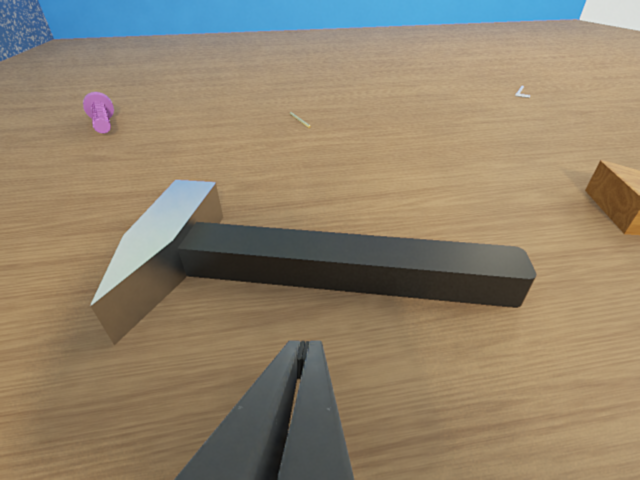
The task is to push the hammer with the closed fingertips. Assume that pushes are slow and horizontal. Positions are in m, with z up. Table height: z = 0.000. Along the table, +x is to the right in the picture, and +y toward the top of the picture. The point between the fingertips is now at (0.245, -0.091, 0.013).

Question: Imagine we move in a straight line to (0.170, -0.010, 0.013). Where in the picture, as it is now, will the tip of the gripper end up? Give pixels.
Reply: (188, 238)

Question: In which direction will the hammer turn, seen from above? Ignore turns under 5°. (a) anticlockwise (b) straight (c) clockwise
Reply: a
